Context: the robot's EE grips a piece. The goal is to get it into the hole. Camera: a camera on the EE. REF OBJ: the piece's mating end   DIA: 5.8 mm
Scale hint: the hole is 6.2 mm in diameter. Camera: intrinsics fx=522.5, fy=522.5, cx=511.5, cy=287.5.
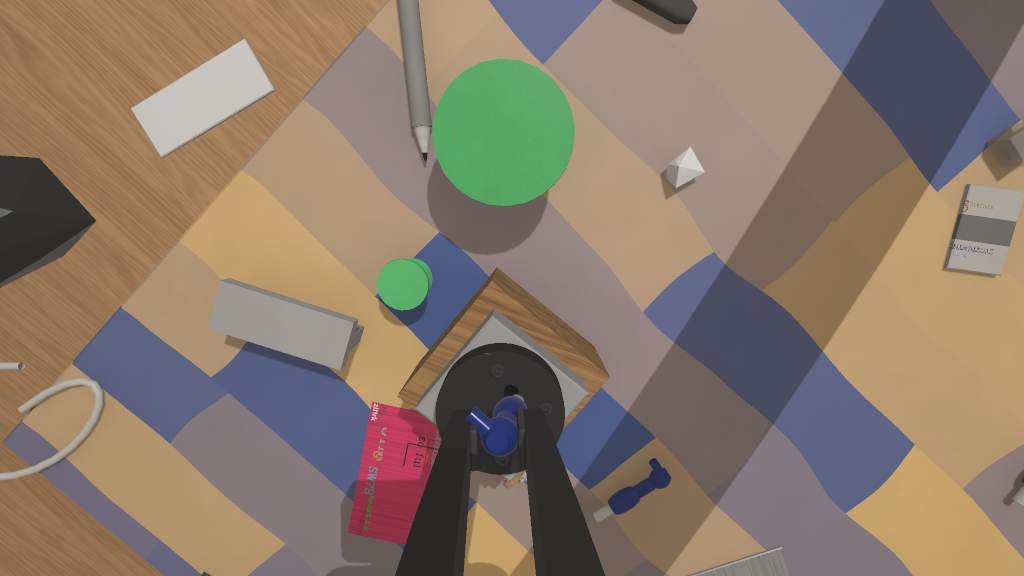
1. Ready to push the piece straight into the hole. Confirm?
No. Swing the piece's rear end 6° right and 8° away from the camera, pivoting on its leading end. Move the piece 2.4 mm left. Then push it straight in.
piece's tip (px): (516, 401)
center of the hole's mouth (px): (511, 392)
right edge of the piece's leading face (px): (524, 402)
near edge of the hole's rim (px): (511, 384)
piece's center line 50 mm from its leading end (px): (497, 441)
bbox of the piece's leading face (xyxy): [509, 394, 524, 409]
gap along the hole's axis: 10.1 mm
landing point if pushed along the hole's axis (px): (516, 392)
